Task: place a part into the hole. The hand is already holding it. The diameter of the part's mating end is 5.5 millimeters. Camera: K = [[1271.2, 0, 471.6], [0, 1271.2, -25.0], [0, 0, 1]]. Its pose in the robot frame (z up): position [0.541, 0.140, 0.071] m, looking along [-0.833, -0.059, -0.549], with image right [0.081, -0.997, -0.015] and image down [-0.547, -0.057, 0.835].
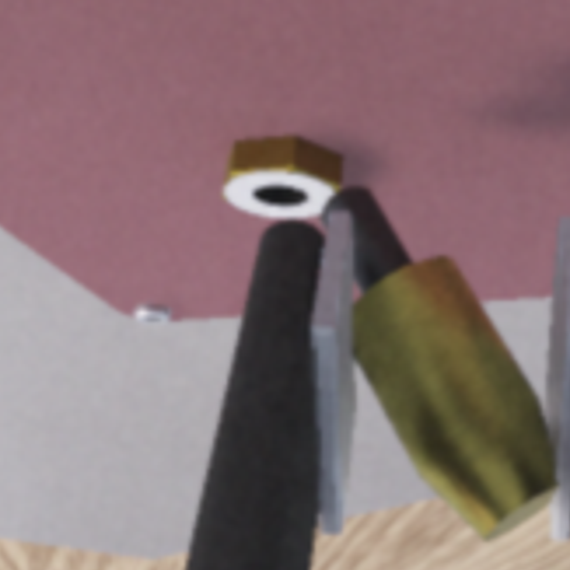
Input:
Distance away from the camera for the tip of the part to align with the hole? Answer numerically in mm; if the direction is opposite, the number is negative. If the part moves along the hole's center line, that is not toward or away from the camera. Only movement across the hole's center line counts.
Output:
14.3
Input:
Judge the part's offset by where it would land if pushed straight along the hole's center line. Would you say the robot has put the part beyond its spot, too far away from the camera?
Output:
No
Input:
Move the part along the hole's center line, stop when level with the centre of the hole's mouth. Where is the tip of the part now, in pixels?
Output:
(345, 140)
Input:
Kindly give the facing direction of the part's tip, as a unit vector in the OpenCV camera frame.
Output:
[-0.51, -0.71, 0.48]
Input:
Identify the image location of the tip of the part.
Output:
(341, 198)
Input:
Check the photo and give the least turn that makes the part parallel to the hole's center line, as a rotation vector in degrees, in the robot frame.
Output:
[-31, -3, 0]
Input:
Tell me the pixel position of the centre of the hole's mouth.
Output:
(280, 195)
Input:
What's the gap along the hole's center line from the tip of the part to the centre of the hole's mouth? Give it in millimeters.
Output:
5.9 mm
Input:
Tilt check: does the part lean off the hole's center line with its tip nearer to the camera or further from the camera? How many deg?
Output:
further, 5.6 degrees
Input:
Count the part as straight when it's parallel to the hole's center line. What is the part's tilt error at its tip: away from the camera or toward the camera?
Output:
The tip is off by 5.6° away from the camera.
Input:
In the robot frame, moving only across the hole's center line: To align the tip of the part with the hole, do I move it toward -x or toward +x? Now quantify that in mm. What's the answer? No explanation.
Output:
-x, 13.9 mm
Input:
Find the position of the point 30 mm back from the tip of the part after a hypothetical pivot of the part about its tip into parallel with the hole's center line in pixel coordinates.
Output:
(314, 546)
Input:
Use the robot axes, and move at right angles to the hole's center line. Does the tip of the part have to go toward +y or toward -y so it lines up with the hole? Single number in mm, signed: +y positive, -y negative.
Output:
6.8
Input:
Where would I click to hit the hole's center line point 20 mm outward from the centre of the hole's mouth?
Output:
(260, 389)
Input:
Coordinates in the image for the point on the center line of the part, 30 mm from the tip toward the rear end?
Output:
(510, 490)
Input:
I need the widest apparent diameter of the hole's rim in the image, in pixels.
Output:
59 px
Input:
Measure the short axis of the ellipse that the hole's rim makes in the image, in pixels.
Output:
23 px
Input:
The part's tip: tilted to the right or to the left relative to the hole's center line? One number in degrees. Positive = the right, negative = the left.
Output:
-31.2
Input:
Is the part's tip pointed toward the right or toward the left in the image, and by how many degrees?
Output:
Toward the left, 31.2°
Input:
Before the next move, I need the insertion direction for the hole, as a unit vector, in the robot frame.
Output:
[0.00, 0.00, -1.00]
